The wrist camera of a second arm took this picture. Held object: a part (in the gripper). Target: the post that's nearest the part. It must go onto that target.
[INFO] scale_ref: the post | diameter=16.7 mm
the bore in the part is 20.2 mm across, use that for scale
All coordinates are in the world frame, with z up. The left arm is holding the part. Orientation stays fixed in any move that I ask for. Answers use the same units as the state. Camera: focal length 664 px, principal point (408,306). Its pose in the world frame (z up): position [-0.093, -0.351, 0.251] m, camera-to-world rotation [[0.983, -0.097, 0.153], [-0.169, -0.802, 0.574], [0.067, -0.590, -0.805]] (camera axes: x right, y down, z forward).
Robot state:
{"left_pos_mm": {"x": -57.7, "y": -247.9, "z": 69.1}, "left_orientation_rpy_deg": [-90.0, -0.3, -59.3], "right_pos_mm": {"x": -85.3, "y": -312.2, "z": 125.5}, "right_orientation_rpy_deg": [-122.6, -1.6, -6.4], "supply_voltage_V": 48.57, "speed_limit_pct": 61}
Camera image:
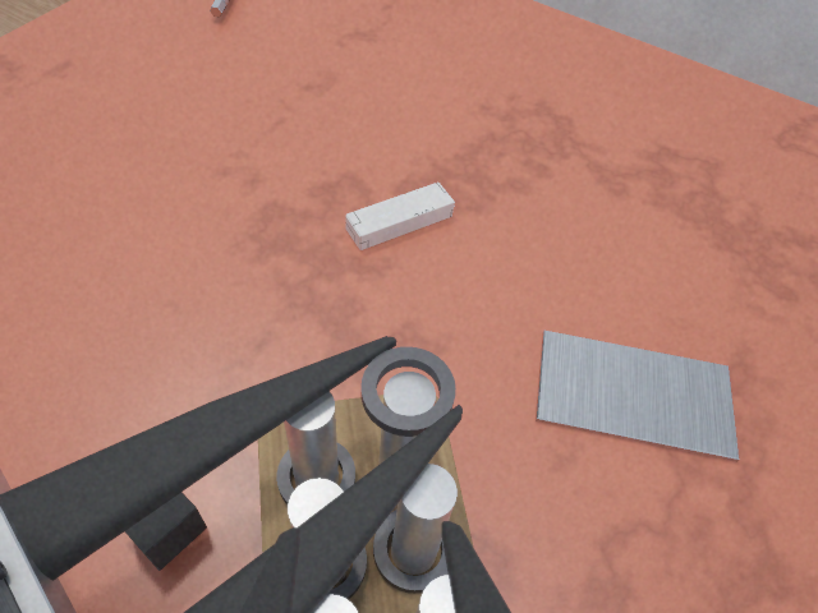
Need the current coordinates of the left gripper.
{"x": -57.7, "y": -247.9, "z": 69.1}

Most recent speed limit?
61%

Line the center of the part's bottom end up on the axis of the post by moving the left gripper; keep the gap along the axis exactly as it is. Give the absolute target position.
{"x": -56.8, "y": -247.2, "z": 69.1}
